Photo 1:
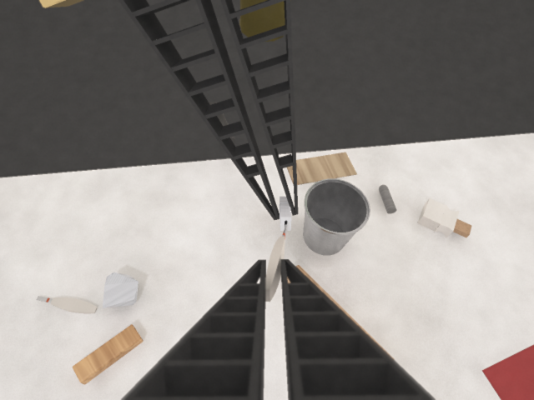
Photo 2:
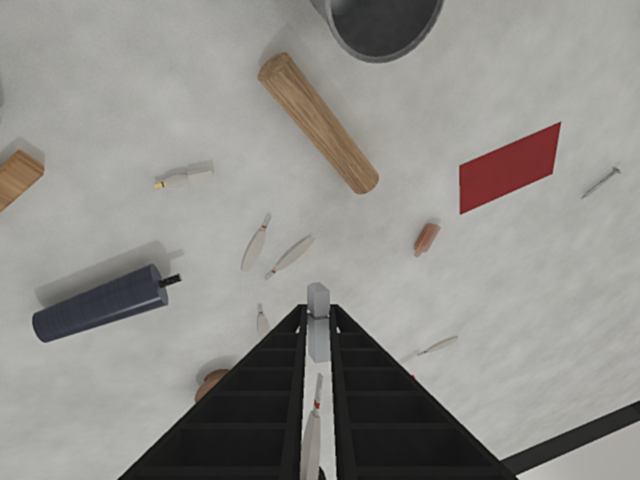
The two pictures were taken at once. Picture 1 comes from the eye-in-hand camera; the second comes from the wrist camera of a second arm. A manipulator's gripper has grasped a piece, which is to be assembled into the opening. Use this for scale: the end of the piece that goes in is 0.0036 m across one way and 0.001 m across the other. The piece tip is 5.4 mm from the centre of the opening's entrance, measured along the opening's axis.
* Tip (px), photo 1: (286, 227)
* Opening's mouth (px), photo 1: (285, 223)
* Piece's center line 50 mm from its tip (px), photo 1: (267, 294)
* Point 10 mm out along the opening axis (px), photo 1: (286, 235)
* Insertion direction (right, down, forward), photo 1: [0.01, -0.43, 0.90]
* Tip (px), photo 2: (320, 374)
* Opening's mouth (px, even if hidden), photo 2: (319, 357)
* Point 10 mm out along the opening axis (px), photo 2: (319, 386)
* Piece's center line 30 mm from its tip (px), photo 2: (308, 465)
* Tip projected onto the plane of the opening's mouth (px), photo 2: (320, 358)
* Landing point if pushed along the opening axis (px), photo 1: (285, 222)
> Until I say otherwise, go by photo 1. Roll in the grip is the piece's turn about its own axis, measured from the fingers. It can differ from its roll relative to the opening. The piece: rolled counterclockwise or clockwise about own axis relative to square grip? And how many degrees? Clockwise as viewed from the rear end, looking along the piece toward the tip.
Hard to tell from this view: somewhere between 12.0 deg clockwise and 24.0 deg counterclockwise. A closer look or another angle would help.
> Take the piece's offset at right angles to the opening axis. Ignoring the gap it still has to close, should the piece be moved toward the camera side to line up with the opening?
No
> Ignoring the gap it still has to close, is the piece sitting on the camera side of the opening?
Yes
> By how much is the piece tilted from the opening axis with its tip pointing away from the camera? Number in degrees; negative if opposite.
4.1
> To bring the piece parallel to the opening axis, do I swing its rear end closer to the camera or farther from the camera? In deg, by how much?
Farther, 4.1 deg
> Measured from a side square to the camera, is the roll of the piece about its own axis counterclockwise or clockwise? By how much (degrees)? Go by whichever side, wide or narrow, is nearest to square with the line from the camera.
Hard to tell from this view: probably between 15.0 deg clockwise and 21.0 deg counterclockwise. A closer look or another angle would help.
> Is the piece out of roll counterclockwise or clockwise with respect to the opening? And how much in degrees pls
Can't tell exactly from this view: probably between 28.0 deg clockwise and 8.0 deg counterclockwise. I'd look again from closer, or from another side.
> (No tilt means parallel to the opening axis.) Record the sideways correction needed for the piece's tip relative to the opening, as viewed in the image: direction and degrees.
Left, 9.4°
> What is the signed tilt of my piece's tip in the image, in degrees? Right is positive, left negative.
9.4°
